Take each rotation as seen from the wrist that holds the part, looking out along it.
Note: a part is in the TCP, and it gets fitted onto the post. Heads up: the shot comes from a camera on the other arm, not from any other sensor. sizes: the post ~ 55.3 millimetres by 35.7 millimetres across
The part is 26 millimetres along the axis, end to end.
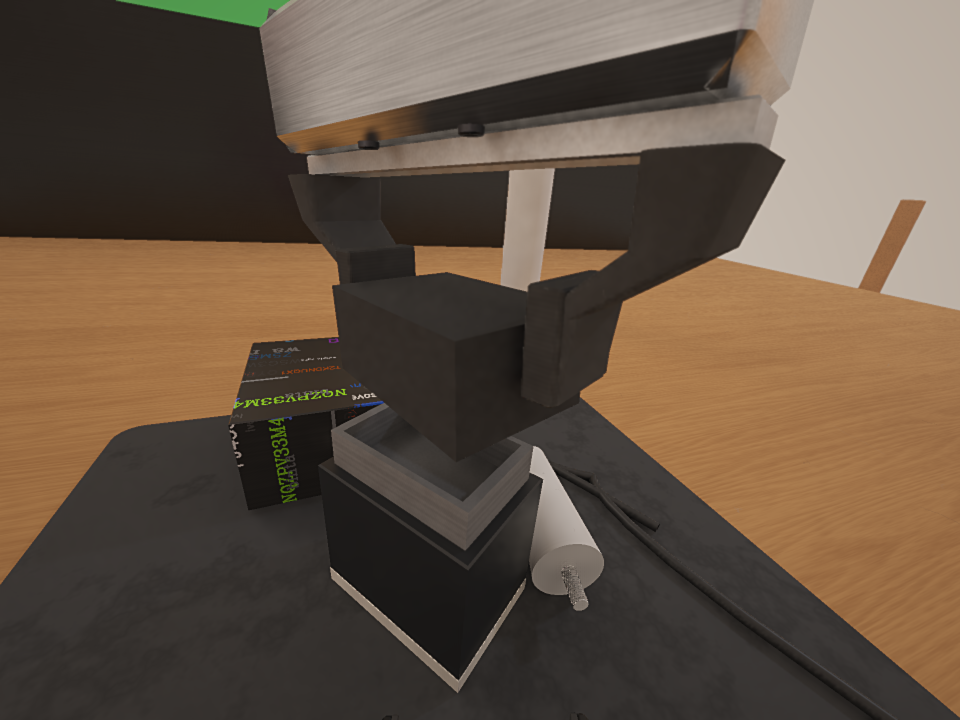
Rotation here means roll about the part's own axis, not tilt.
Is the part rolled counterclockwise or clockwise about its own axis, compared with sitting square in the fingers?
clockwise
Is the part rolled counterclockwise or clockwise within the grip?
clockwise
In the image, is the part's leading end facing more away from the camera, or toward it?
away
